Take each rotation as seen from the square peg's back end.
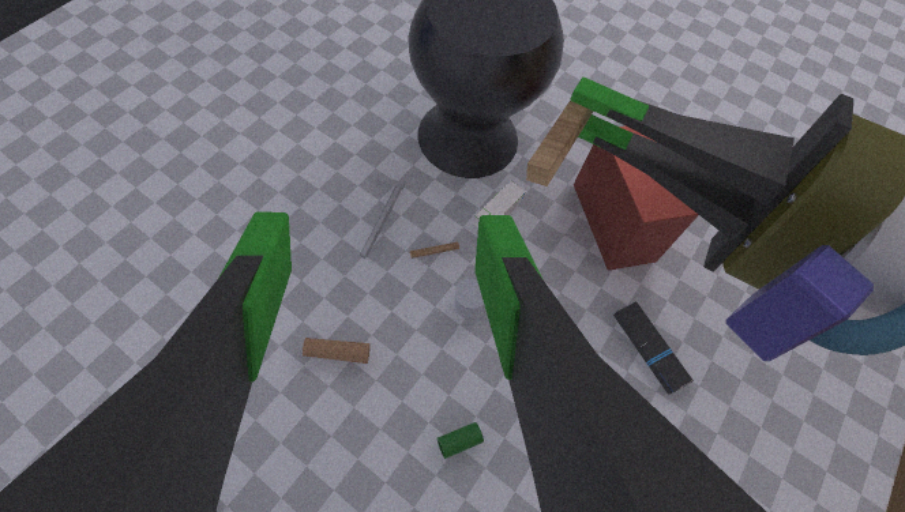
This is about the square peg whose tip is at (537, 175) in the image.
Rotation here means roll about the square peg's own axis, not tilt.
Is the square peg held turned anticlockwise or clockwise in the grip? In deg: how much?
clockwise, 13 deg
